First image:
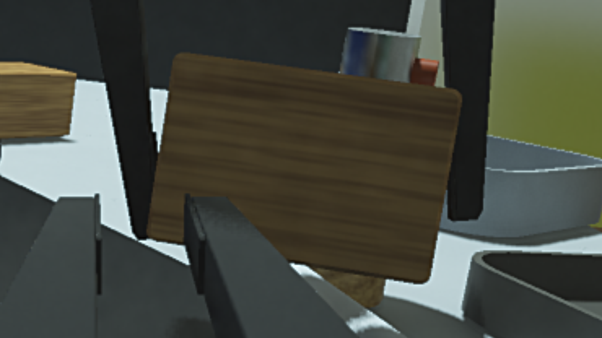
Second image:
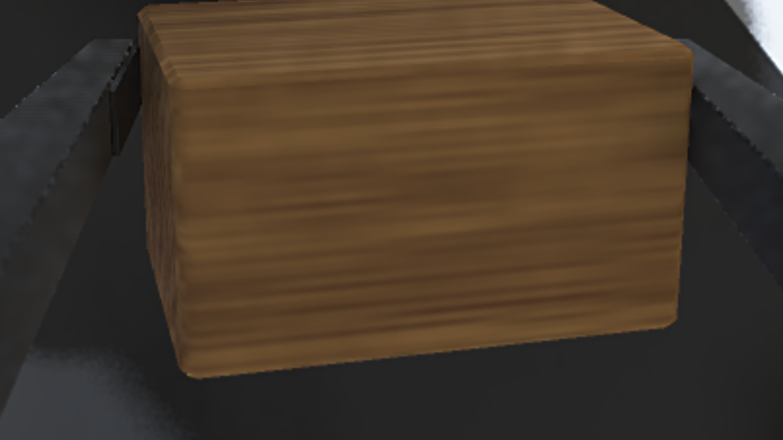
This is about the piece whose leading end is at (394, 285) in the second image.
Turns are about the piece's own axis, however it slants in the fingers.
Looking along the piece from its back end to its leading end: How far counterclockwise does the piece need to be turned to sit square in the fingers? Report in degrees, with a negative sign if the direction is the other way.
-13
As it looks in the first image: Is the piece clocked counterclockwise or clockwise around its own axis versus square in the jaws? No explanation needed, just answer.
Clockwise
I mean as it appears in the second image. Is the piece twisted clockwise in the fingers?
No
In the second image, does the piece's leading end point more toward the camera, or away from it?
Away
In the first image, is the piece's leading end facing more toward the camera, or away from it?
Toward
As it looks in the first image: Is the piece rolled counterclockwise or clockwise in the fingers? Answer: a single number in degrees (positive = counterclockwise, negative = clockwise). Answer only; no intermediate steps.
-13
